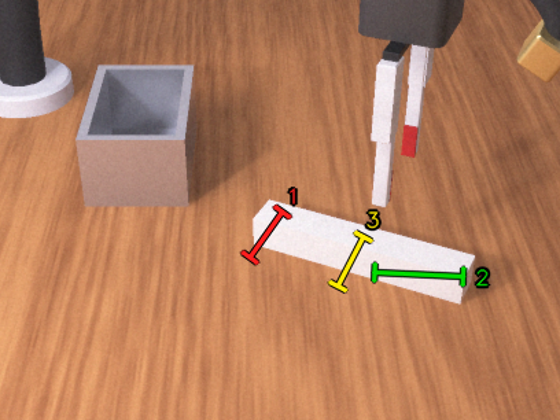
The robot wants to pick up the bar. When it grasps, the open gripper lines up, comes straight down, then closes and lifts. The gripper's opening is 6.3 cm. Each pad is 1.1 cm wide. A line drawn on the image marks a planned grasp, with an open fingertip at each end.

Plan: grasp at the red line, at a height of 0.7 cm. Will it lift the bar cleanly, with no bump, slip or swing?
Yes.
